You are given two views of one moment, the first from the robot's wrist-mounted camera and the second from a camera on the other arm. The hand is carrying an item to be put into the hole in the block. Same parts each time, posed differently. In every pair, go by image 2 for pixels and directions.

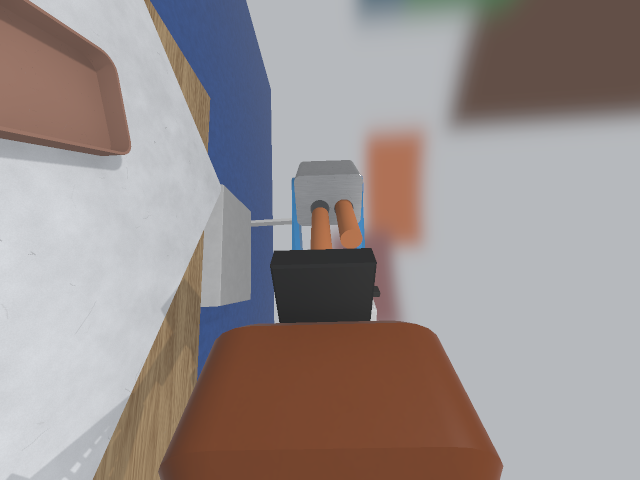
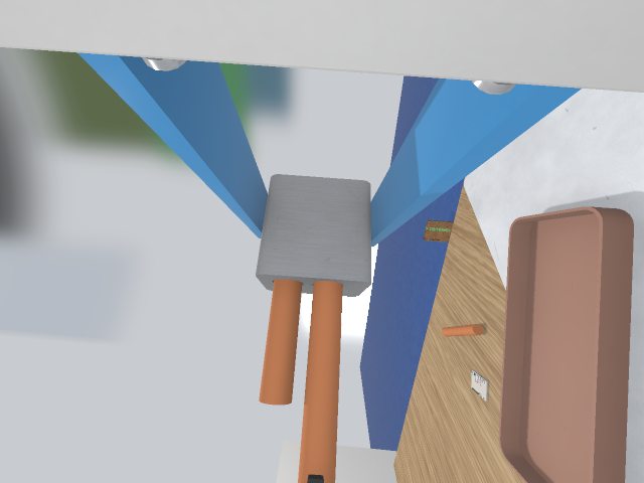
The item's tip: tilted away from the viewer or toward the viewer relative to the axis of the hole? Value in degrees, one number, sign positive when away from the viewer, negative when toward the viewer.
0
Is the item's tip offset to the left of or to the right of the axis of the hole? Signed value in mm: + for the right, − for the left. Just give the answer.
0
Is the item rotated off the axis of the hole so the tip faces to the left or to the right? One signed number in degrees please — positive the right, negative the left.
0
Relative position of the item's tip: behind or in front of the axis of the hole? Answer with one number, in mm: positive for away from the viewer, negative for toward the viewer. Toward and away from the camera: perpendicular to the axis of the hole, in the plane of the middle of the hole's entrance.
-5
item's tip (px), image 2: (328, 283)
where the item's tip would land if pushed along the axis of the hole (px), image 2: (328, 283)
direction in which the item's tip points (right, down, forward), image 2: [0.08, -0.93, 0.35]

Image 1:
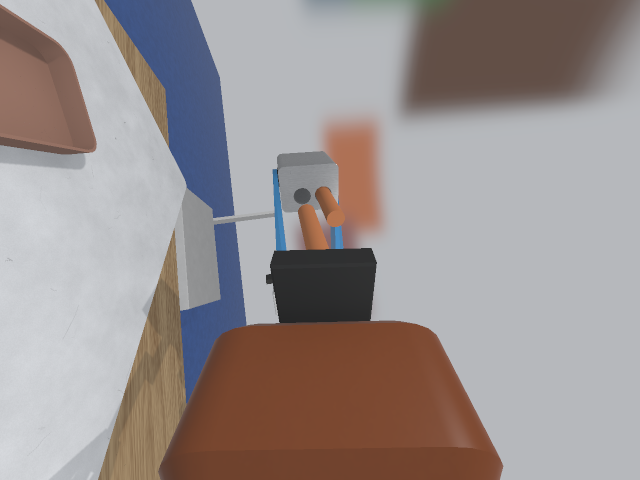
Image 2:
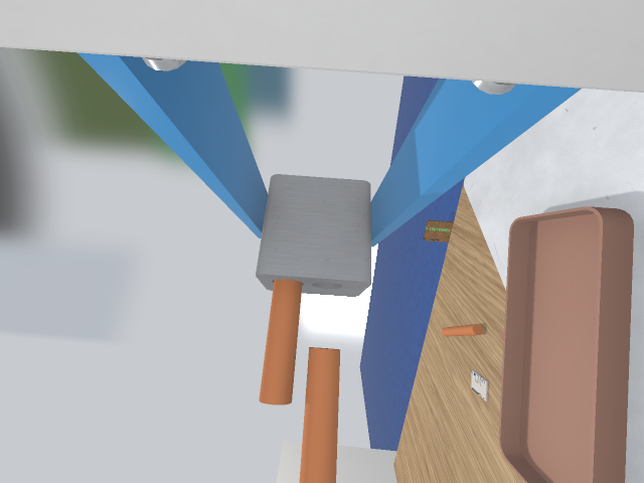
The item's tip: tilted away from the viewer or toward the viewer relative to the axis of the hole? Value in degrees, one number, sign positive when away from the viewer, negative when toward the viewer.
0
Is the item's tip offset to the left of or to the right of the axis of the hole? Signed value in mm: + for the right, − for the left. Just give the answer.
0
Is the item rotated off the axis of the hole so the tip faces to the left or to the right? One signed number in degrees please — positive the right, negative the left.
0
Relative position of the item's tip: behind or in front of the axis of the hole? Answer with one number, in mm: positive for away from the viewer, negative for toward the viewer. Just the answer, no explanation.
-2
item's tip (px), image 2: (324, 348)
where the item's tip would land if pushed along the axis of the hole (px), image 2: (328, 284)
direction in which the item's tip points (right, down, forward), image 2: [0.07, -0.93, 0.36]
